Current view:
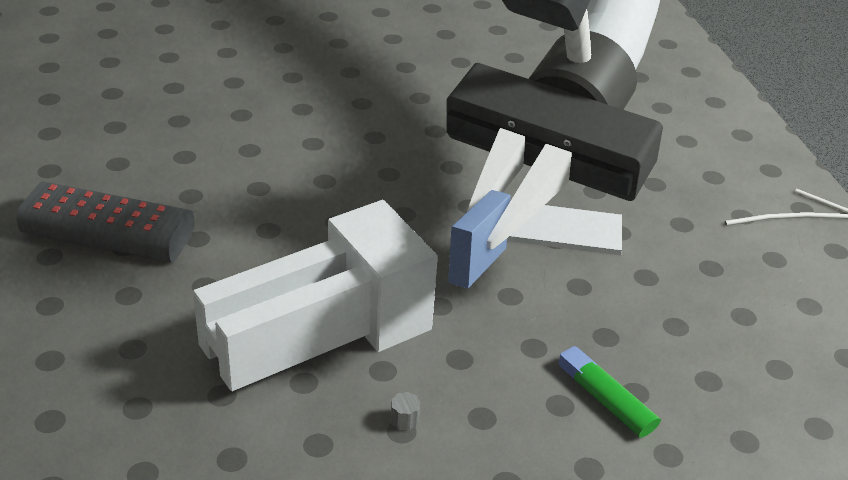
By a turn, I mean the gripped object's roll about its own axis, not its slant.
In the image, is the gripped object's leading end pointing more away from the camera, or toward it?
toward
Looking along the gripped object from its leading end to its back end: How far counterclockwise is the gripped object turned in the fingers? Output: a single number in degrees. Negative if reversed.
+5
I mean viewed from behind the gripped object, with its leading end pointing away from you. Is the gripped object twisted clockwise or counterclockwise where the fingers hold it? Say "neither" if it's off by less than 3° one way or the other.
clockwise
